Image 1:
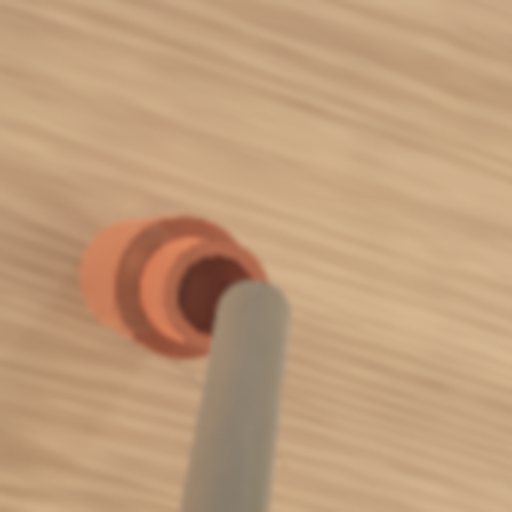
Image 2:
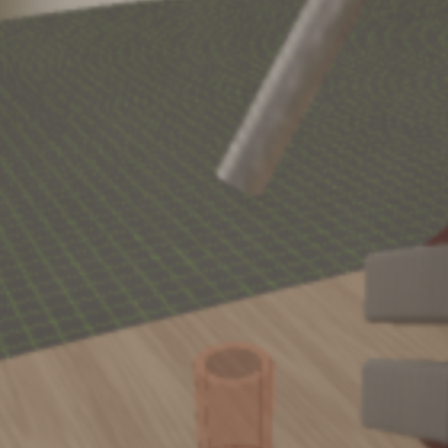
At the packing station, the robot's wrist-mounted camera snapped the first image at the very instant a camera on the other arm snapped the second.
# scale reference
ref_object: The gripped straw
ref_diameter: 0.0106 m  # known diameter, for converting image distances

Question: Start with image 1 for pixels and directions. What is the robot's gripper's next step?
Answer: Tilt the gripped straw's back end 14° right and 25° toward the top of the picture, pivoting on its tip. Move the gripped straw 2.3 mm right. Then push it straight in.
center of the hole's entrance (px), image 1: (216, 296)
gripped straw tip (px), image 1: (254, 314)
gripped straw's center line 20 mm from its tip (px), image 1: (243, 386)
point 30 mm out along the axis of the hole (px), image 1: (249, 303)
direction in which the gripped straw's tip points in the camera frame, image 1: [0.10, -0.63, 0.77]
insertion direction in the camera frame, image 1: [-0.16, -0.25, 0.96]
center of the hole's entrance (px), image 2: (233, 362)
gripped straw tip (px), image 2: (238, 182)
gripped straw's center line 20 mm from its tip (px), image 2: (283, 100)
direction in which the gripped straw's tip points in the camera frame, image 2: [-0.45, 0.80, 0.39]
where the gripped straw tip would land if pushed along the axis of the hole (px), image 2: (242, 365)
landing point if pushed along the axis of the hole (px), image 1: (203, 300)
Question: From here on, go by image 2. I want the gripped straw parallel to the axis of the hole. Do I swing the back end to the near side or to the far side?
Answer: near side
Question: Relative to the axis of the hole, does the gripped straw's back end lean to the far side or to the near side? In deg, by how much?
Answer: far side, 7°
